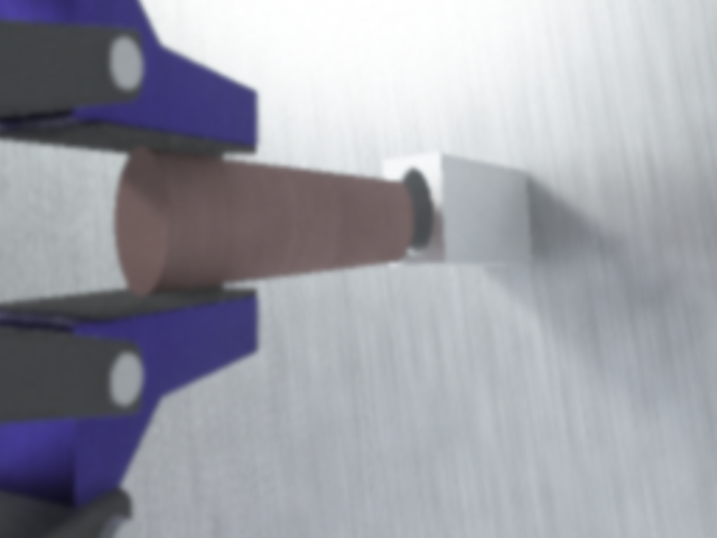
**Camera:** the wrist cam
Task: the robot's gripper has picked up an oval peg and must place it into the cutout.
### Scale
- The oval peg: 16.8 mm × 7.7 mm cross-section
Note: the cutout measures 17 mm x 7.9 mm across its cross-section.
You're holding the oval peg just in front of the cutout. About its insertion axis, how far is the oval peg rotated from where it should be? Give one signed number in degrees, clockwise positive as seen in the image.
+5°
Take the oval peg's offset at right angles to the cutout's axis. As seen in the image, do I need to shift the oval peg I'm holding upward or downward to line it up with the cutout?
upward
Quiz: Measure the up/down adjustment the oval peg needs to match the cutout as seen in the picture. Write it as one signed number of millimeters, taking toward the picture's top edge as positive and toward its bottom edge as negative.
+3 mm
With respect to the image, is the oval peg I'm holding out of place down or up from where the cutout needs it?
down
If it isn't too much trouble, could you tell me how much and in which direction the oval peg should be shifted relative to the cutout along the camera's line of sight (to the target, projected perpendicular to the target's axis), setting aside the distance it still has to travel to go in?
3 mm toward the camera
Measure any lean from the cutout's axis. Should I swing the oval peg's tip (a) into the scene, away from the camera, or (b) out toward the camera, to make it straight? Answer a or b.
b
